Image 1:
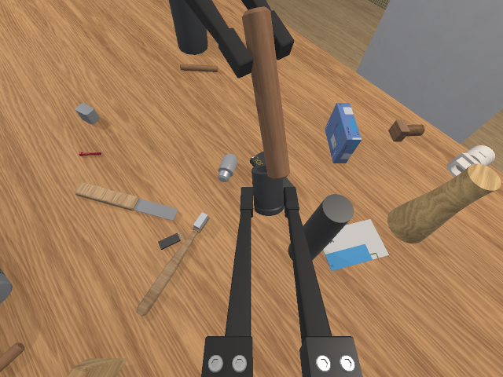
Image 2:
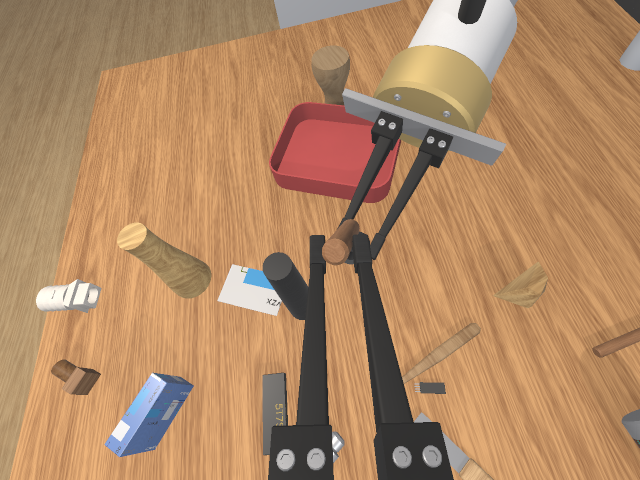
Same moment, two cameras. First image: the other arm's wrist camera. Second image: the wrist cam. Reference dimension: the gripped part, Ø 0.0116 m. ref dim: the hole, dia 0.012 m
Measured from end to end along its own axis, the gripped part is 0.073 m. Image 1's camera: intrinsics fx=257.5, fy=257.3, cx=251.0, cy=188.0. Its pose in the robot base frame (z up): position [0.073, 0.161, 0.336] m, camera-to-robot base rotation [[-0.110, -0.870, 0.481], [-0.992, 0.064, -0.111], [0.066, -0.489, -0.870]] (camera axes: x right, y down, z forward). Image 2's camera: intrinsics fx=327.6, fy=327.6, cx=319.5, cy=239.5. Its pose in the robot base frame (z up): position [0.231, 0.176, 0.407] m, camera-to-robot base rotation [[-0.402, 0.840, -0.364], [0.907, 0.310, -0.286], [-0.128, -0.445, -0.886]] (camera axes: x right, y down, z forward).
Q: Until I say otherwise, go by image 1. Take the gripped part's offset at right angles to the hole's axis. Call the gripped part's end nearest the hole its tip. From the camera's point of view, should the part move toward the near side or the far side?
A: Toward the far side.
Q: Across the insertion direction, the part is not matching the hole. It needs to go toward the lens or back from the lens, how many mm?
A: Back from the lens, 14 mm.
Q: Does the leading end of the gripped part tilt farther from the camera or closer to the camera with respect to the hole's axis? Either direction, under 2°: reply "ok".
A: Farther
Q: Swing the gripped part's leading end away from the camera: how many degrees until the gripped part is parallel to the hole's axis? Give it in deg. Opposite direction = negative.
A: -3
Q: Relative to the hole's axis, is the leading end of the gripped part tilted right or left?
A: Right
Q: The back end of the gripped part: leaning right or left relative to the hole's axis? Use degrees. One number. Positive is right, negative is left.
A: -6
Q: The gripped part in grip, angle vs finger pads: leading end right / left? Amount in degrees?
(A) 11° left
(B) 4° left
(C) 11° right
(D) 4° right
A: A
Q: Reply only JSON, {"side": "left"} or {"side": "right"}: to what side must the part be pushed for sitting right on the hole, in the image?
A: {"side": "left"}
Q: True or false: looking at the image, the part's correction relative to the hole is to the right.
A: False
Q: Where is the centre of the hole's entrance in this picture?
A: (267, 168)
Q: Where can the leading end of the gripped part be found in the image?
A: (279, 175)
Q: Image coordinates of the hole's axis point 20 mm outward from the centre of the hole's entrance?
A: (265, 133)
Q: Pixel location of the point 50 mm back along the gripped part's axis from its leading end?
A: (264, 71)
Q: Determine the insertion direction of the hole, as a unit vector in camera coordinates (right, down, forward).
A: [0.07, 0.91, 0.40]
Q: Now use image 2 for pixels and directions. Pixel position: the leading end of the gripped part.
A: (350, 228)
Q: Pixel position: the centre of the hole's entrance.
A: (350, 250)
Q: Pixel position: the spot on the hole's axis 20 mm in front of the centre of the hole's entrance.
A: (343, 257)
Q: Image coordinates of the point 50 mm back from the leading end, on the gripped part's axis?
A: (341, 242)
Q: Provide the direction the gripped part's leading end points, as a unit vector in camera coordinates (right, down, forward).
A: [0.18, -0.18, 0.97]
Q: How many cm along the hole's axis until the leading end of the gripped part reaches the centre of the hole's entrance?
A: 0.1 cm
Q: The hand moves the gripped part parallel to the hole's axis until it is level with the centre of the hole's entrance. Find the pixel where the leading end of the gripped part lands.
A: (350, 227)
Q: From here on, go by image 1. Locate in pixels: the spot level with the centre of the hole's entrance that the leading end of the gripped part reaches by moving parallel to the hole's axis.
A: (279, 177)
